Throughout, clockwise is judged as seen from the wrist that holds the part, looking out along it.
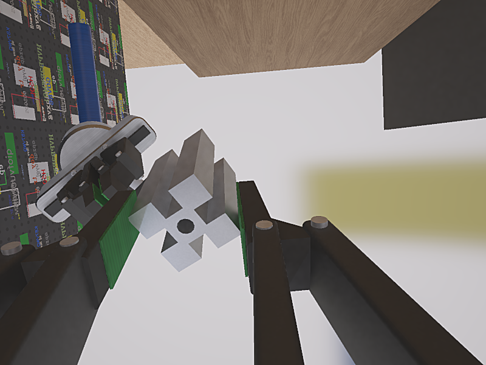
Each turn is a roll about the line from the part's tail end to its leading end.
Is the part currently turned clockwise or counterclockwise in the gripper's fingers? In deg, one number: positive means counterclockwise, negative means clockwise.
30
